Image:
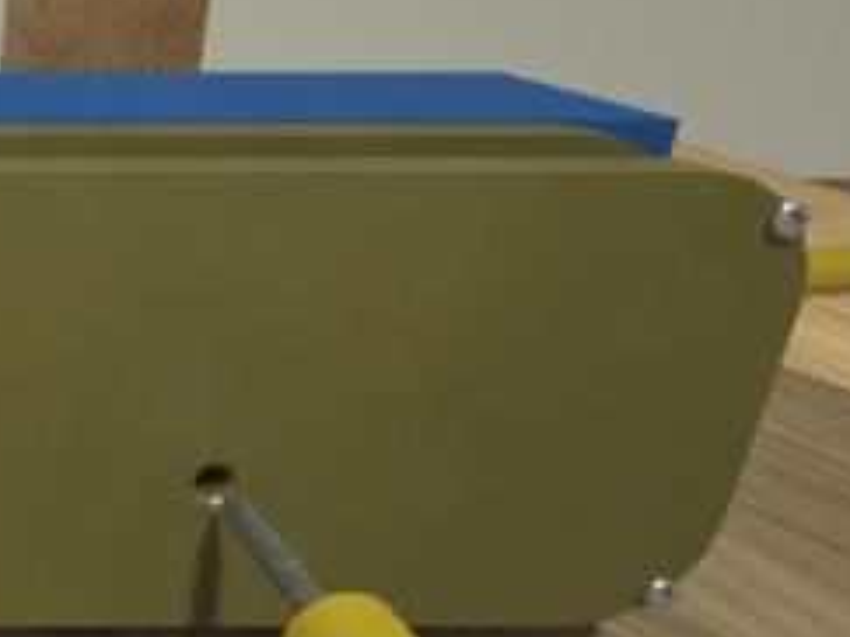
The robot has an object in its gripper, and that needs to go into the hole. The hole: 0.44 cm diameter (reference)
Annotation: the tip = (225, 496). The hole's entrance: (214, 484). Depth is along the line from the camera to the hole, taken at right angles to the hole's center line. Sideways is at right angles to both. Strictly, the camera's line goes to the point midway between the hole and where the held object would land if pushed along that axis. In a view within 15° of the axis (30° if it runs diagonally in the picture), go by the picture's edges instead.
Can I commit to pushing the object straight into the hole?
Yes. It's lined up and straight, so slide it straight in.
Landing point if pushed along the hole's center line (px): (216, 484)
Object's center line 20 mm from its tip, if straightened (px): (283, 571)
